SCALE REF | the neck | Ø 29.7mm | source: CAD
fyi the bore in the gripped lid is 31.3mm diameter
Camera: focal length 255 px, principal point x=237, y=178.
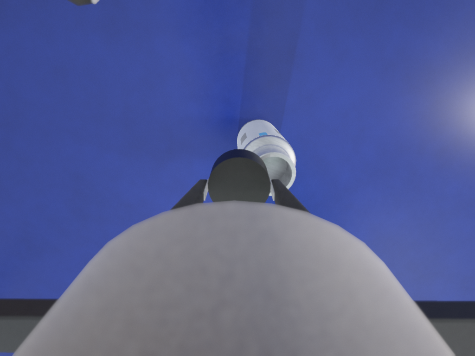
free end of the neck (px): x=272, y=175
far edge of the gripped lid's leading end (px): x=246, y=200
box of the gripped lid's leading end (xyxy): [211, 148, 267, 201]
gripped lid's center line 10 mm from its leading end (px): x=239, y=182
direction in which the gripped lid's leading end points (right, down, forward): [0.01, -0.37, 0.93]
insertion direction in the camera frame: [-0.03, -0.37, 0.93]
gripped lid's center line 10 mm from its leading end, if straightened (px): x=239, y=182
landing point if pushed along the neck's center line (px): x=239, y=175
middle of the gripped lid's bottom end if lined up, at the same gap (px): x=273, y=176
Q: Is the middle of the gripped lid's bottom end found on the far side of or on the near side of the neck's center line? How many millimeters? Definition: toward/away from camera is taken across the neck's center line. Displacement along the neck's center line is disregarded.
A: 5.8 mm to the near side
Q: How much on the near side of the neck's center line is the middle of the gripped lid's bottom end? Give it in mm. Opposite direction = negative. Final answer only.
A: 5.8
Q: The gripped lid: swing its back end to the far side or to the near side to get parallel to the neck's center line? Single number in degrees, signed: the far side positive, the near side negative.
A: 1
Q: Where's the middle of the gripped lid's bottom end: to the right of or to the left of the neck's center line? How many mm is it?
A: 20.2 mm left
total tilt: 2°
